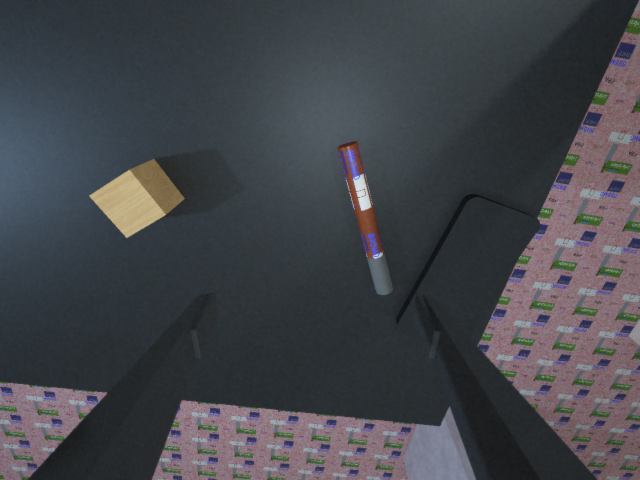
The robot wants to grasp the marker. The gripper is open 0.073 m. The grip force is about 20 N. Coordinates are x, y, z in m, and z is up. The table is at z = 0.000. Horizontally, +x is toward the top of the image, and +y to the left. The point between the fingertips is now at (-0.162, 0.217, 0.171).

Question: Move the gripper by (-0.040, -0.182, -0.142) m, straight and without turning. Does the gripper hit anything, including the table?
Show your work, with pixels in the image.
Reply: Path of the gripper's tip: (315, 304) to (540, 240)
Height above the table: 0.171 m to 0.029 m
Nothing is in the way.
Answer: No
